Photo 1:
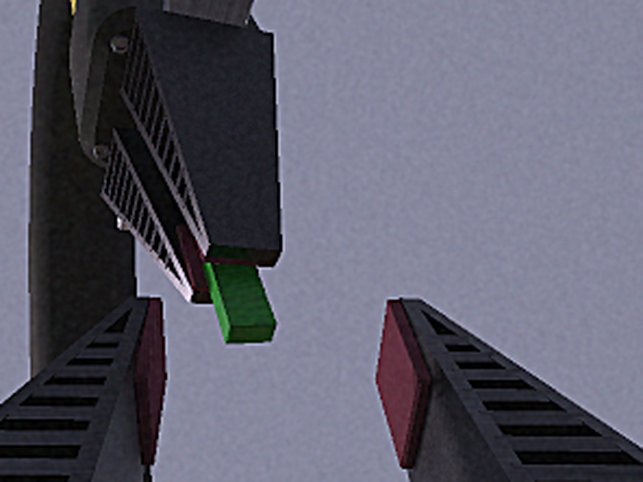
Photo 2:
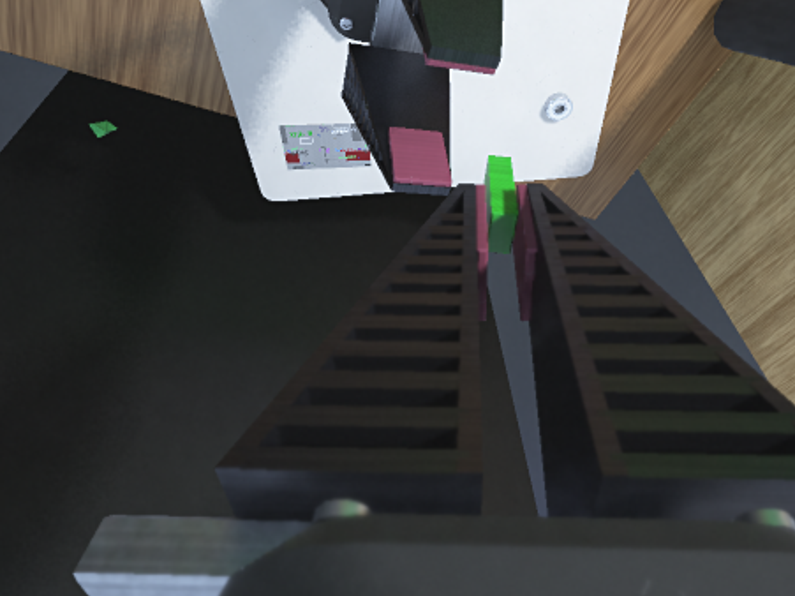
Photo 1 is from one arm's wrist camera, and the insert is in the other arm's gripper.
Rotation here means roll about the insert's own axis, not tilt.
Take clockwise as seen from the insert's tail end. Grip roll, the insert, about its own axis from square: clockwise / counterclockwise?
clockwise
